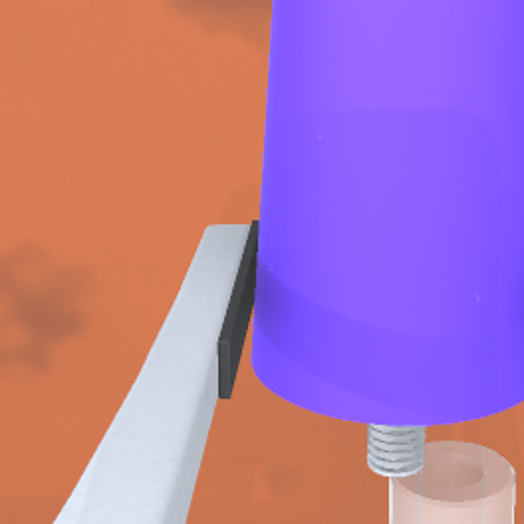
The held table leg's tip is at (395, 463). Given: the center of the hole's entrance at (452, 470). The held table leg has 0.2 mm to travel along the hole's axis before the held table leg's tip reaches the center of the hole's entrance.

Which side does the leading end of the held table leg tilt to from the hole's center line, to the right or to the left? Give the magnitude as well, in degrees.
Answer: 1 deg left
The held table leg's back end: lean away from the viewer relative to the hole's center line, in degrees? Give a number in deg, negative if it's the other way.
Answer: 1
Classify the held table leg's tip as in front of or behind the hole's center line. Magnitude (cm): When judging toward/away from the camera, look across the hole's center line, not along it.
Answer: 0.05 cm behind
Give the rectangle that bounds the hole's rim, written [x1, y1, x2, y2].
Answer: [420, 453, 485, 487]
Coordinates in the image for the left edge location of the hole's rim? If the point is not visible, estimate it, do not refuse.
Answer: (419, 469)
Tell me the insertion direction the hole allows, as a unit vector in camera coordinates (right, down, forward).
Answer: [-0.01, 0.98, 0.20]
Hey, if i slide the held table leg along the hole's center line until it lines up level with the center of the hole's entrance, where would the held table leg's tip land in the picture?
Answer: (395, 465)
